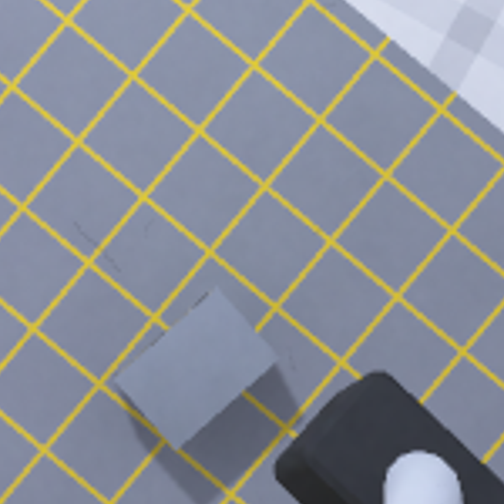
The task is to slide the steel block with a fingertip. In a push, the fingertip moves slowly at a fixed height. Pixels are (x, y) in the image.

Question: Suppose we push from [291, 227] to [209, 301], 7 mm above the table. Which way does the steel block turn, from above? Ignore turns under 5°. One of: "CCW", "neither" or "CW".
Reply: CCW
